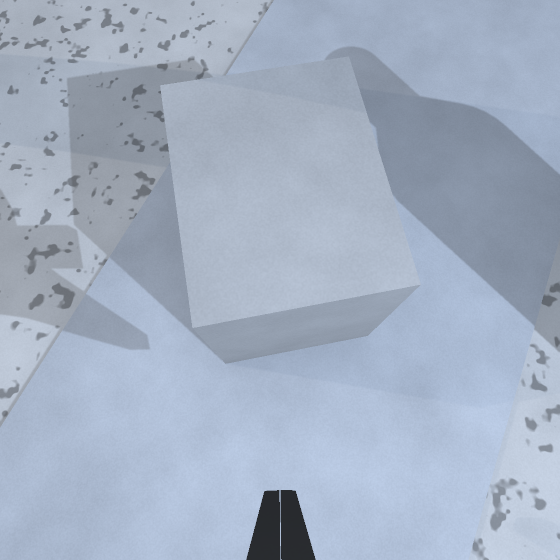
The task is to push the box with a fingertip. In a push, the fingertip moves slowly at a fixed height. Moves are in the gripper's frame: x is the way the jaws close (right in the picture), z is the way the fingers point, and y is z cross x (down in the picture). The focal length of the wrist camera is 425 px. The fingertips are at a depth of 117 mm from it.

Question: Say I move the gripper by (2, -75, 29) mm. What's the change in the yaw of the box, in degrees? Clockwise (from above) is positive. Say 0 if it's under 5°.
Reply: 0

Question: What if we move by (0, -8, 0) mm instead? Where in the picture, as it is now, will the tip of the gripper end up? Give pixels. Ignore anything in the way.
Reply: (279, 468)

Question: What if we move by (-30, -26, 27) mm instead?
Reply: (189, 377)

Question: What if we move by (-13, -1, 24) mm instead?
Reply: (239, 455)

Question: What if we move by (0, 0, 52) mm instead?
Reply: (279, 424)
